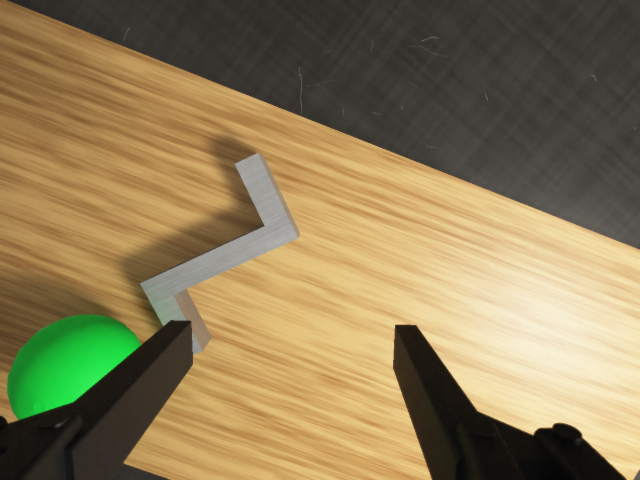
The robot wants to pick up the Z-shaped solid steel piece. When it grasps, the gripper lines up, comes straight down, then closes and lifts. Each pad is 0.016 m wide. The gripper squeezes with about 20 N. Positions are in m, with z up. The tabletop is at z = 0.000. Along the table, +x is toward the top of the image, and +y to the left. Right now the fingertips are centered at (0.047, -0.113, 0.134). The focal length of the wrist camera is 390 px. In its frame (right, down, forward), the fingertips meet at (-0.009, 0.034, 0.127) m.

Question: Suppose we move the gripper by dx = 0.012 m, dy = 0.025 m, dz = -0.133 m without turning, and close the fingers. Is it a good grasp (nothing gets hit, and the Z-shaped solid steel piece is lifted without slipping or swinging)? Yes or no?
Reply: No

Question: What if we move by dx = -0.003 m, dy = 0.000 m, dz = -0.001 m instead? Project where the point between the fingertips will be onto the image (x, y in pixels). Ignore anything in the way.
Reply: (294, 352)

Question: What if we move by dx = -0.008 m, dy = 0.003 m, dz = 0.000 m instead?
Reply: (285, 366)

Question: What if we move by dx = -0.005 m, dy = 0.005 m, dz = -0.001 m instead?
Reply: (278, 357)

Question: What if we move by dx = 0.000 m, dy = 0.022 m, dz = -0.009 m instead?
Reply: (233, 333)
